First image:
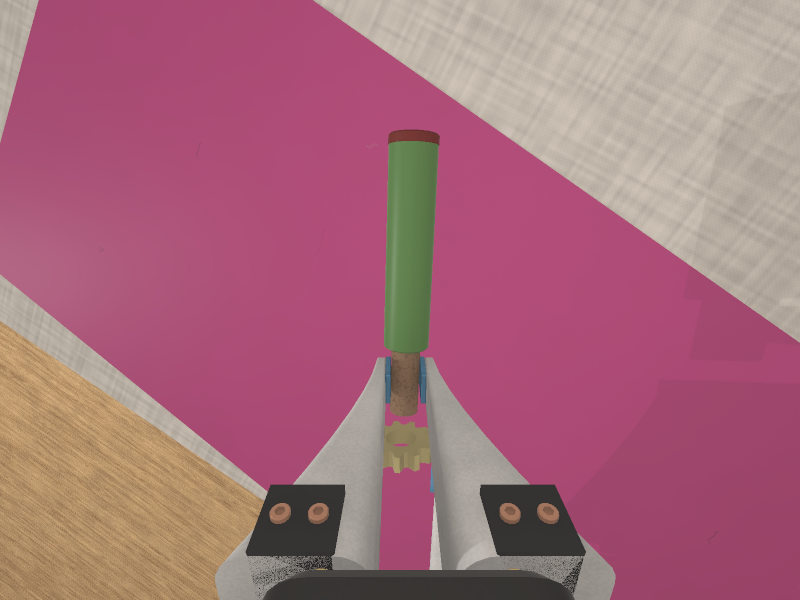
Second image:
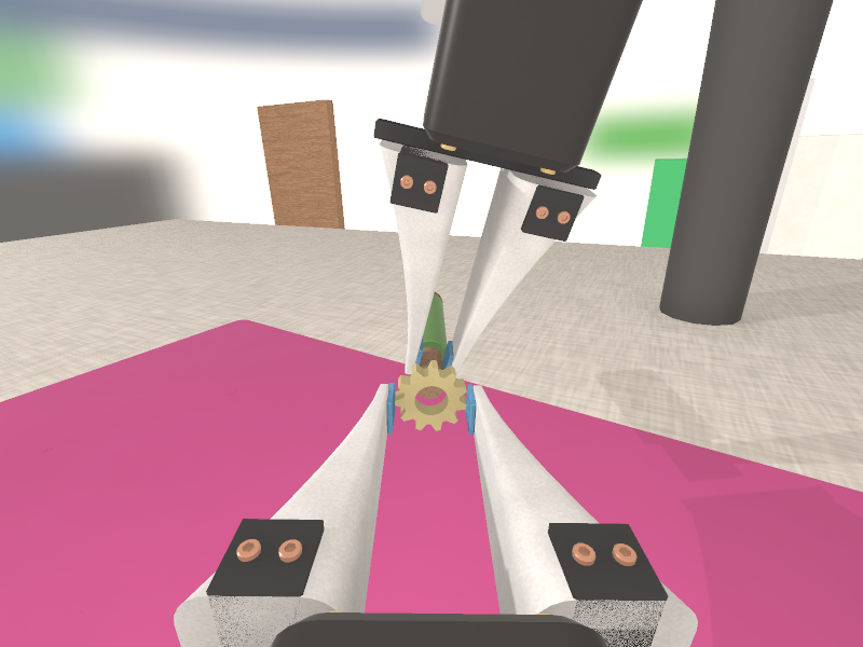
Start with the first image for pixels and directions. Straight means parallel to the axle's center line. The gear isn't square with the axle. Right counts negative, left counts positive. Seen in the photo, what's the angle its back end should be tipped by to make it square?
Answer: 3°

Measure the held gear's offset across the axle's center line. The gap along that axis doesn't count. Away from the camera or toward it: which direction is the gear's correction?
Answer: Away from the camera.

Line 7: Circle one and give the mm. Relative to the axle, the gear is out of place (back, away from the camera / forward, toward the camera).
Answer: Forward, toward the camera, 4.4 mm

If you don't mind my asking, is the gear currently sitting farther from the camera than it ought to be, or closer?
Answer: closer

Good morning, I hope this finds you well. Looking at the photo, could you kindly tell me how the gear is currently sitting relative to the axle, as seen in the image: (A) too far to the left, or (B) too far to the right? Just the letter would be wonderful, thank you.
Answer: A

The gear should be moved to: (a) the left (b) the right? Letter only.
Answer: b
